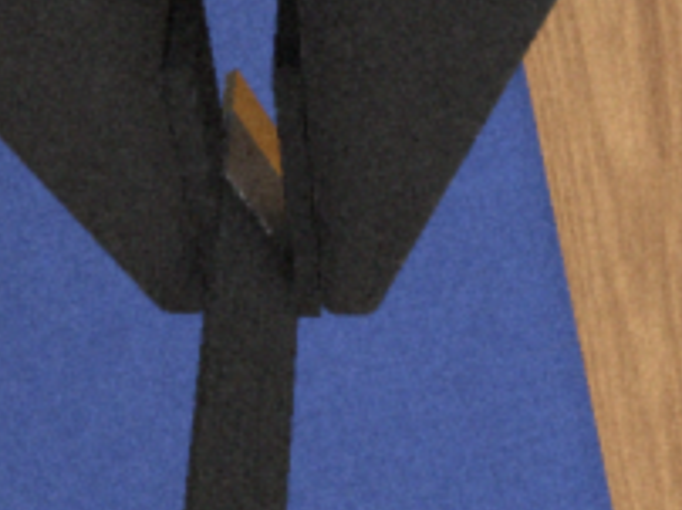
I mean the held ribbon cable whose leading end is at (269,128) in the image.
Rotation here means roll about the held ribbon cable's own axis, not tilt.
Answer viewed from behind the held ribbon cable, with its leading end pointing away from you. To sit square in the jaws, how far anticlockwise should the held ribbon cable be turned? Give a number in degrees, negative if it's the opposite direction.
-25
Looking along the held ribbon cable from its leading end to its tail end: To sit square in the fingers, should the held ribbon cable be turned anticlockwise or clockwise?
Anticlockwise
